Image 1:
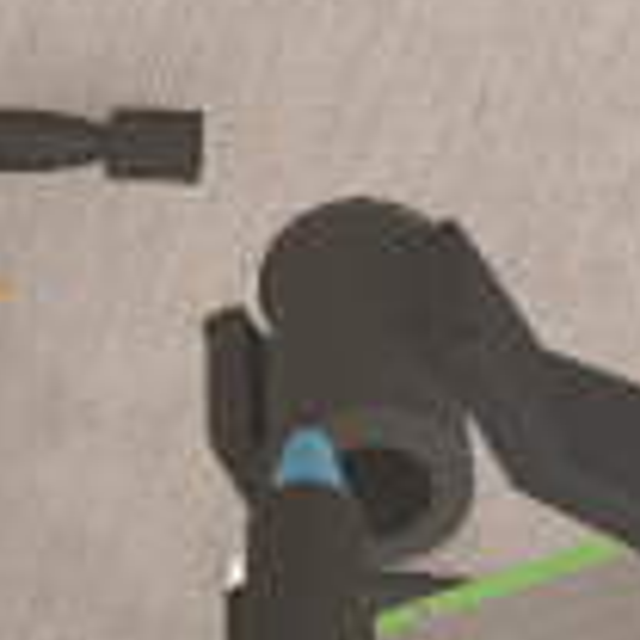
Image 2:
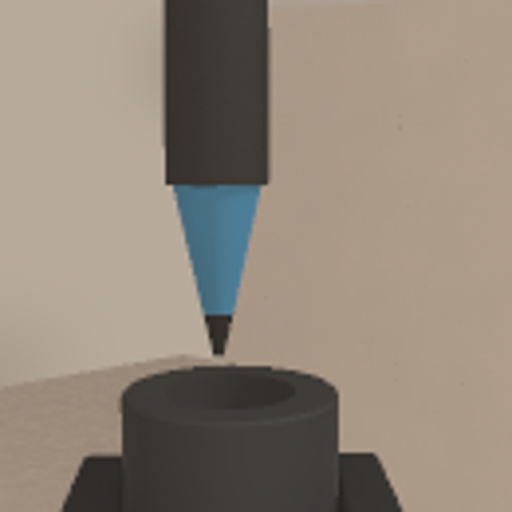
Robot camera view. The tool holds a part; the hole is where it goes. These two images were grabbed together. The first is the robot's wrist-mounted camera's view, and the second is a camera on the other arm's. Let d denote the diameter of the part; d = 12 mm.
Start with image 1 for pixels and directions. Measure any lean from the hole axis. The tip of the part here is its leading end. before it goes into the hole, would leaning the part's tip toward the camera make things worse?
no

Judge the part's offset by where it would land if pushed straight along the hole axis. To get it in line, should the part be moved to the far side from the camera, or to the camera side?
To the far side from the camera, 11.9 mm.

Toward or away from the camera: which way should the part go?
Away from the camera

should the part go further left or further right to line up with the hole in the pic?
further right
